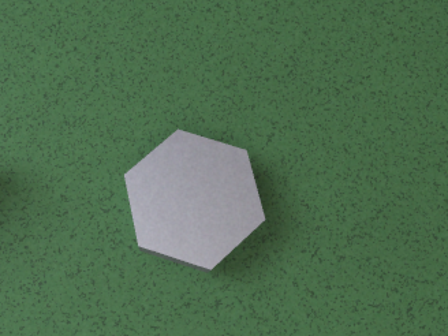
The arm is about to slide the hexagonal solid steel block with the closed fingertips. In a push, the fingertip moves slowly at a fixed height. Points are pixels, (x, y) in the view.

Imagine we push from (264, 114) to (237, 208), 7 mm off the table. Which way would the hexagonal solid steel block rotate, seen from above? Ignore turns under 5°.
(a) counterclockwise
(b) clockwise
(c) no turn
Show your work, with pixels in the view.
In the view, it goes mostly down.
The center of mass is at (192, 200).
The push's line passes right of the center of mass.
Pushing down, right of the center of mass, turns it clockwise.
Answer: b
